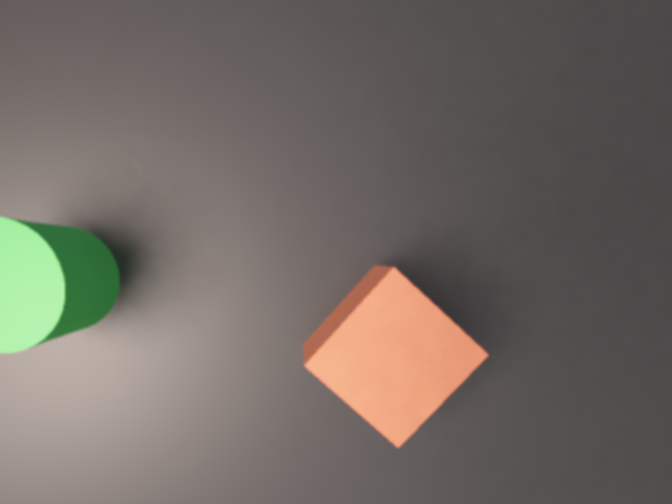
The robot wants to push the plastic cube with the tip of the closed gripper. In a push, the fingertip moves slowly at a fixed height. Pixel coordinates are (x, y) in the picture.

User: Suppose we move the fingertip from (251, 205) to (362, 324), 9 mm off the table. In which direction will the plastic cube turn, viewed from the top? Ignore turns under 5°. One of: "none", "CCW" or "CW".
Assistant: none
